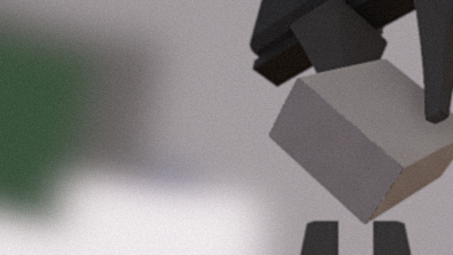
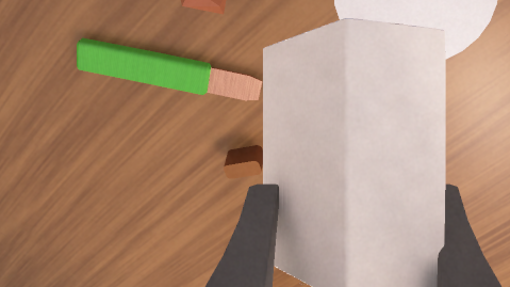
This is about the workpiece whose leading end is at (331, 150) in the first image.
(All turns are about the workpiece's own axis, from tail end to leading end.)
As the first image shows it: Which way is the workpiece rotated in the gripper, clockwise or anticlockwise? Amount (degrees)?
30° anticlockwise

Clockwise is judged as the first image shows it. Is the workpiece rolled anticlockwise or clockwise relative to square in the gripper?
anticlockwise

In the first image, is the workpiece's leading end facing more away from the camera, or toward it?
toward
